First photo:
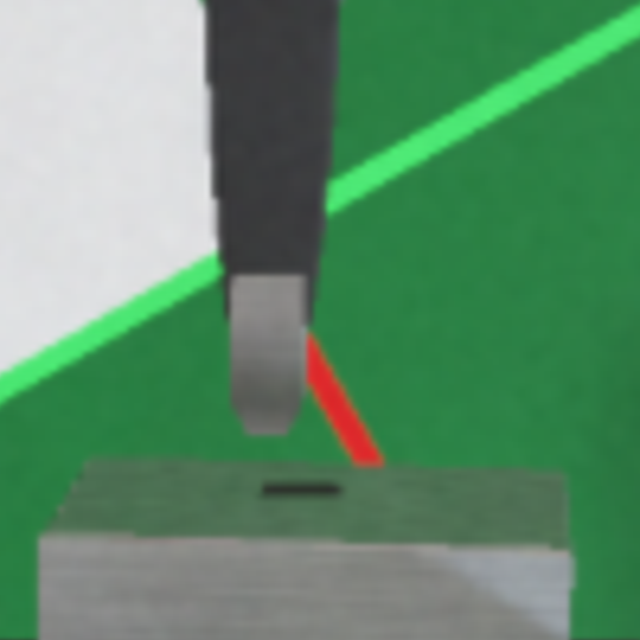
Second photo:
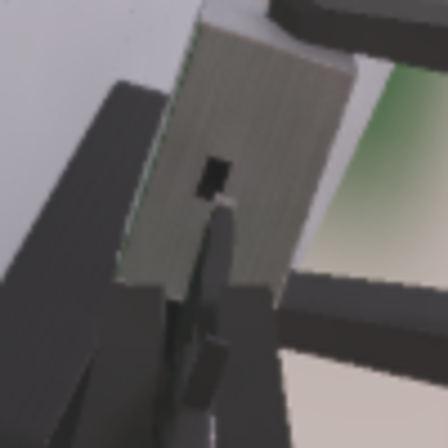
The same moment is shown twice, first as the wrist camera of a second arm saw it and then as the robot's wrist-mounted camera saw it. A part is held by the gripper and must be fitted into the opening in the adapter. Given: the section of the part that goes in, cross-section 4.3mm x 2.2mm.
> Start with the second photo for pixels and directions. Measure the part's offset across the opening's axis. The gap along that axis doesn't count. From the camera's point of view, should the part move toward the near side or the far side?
Toward the near side.
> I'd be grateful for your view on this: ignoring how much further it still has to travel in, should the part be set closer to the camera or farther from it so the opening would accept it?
closer
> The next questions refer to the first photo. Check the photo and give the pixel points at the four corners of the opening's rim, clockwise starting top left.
(264, 482), (343, 485), (340, 497), (260, 494)
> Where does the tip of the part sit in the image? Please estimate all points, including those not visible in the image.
(268, 432)
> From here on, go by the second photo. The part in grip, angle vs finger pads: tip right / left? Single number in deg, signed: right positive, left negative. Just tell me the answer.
2
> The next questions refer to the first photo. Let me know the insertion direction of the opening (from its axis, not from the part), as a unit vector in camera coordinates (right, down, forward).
[-0.02, 0.99, 0.16]
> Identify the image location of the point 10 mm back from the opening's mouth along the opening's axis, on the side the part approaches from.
(304, 328)
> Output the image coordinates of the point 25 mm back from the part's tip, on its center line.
(272, 15)
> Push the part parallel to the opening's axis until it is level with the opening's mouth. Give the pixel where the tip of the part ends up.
(267, 495)
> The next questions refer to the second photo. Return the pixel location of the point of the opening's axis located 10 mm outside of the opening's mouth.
(211, 204)
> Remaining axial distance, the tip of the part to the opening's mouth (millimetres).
3.9 mm
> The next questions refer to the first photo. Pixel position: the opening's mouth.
(302, 489)
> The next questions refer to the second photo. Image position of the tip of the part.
(219, 210)
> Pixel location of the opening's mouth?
(213, 179)
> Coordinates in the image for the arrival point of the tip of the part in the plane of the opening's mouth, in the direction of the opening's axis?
(220, 200)
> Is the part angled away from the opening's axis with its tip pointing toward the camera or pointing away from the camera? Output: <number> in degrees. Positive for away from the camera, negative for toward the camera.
0
